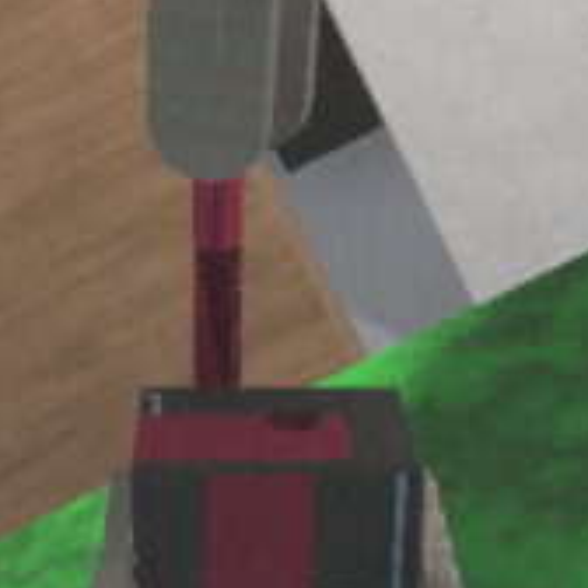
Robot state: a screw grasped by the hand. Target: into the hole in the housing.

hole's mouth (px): (294, 420)
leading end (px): (217, 382)
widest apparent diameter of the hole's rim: 54 px
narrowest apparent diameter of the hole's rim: 23 px
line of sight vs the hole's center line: 64°
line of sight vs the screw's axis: 66°
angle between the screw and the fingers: 2°
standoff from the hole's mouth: 2 mm
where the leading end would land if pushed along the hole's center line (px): (217, 394)
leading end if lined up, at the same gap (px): (294, 408)
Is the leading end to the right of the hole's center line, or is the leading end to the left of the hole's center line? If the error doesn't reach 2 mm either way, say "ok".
left
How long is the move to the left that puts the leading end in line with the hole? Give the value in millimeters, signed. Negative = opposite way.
-9
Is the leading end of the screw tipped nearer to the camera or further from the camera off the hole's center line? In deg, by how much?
0°
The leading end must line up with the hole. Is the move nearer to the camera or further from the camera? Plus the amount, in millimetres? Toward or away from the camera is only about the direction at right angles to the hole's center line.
7 mm nearer
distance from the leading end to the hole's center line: 11 mm
